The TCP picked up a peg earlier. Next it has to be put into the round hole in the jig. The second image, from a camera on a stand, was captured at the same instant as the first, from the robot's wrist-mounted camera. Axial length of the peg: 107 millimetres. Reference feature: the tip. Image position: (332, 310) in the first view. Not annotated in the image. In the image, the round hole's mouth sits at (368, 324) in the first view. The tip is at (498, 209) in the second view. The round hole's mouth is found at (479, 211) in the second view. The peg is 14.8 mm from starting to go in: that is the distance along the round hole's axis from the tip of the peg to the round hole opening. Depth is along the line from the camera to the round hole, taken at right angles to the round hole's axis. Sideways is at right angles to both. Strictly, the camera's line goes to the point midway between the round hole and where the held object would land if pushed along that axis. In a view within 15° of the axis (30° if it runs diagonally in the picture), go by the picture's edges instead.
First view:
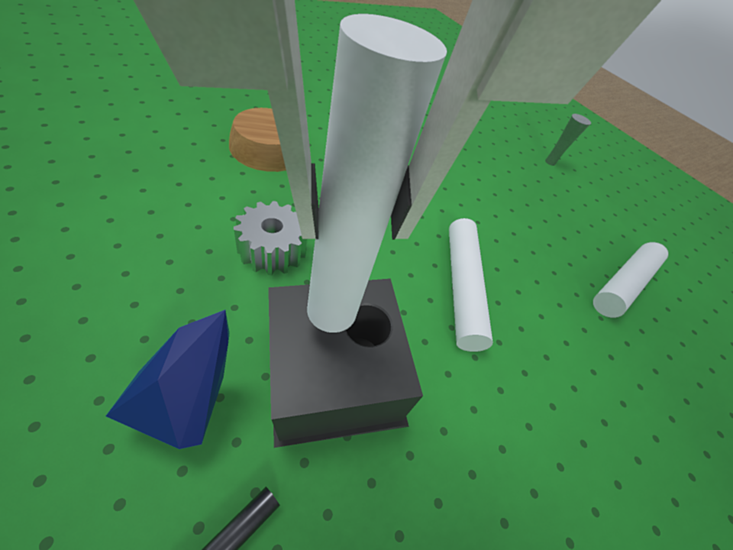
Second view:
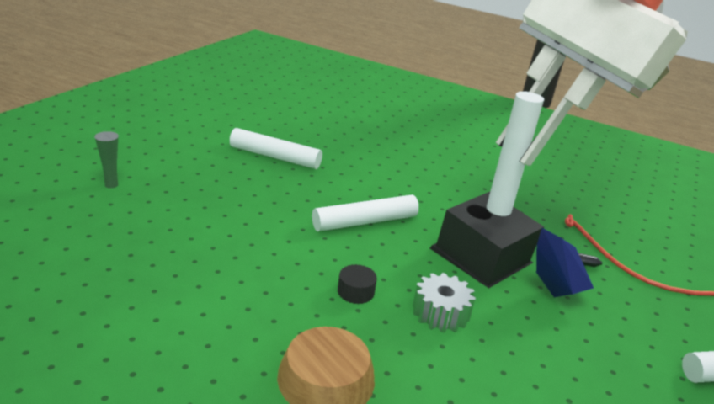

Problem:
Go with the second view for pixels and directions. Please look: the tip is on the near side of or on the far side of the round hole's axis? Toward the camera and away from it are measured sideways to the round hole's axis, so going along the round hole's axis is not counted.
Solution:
Near side

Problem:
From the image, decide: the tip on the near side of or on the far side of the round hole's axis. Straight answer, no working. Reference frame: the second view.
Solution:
Near side

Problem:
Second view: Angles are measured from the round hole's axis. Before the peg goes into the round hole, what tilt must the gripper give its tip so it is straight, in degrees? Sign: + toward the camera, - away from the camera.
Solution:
-2.1°

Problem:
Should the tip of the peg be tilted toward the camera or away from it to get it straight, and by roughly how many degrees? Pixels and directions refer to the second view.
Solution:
Away from the camera, 2.1°

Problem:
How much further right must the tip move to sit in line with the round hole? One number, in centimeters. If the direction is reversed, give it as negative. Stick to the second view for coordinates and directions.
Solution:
-1.6

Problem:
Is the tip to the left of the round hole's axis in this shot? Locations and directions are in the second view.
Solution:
No

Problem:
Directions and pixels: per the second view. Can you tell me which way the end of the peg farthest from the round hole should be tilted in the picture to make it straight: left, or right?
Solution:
Right

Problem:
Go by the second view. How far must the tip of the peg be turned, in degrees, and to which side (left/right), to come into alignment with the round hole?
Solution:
3.4 degrees, left
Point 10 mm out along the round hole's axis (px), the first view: (371, 314)
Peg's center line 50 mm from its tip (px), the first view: (349, 232)
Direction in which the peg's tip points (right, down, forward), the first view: [-0.20, 0.59, 0.78]
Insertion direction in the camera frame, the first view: [-0.13, 0.59, 0.80]
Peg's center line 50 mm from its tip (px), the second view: (512, 159)
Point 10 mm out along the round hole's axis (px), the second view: (482, 202)
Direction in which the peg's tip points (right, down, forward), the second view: [-0.12, 0.85, 0.51]
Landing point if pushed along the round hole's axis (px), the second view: (494, 222)
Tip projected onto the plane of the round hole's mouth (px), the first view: (330, 326)

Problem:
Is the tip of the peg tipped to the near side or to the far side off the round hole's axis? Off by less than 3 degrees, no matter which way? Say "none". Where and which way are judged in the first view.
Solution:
none

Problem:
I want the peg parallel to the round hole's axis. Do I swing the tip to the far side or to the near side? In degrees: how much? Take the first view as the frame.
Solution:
Far side, 1.1 degrees
